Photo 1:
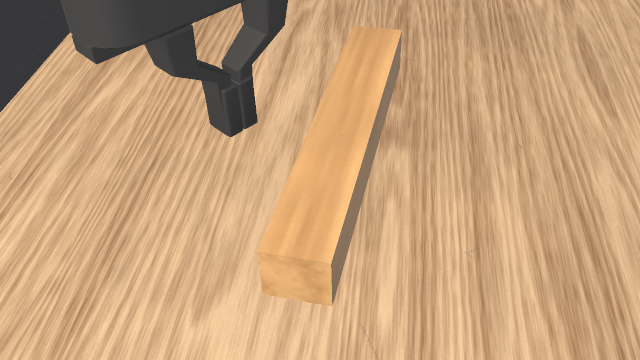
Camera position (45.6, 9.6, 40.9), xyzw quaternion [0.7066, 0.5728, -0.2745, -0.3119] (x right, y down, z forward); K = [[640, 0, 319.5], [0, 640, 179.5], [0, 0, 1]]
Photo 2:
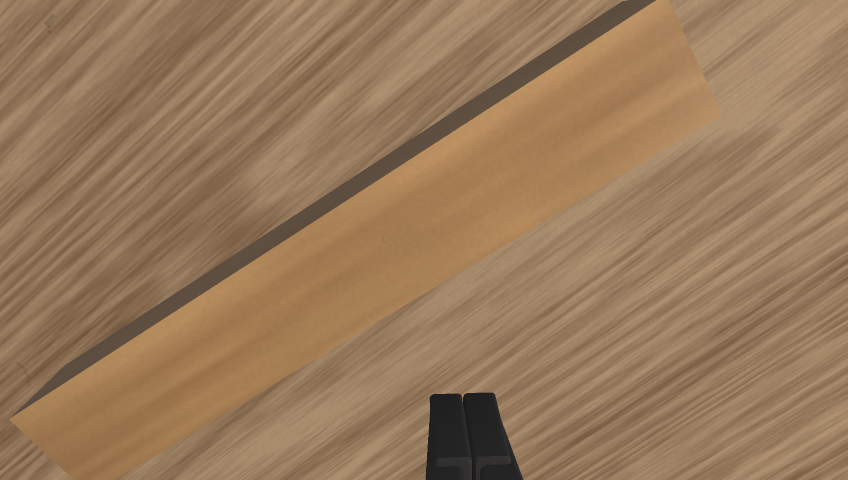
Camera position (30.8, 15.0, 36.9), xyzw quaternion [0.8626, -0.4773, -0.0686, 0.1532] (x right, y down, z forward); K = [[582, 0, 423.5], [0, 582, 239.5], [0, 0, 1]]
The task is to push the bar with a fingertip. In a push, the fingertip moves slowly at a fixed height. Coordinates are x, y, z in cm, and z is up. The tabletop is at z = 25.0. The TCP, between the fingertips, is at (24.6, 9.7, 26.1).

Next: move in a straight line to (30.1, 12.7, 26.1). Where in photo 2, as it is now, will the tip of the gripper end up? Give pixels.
(490, 137)

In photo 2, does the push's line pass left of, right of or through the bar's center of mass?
Right of it

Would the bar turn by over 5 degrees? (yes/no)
yes
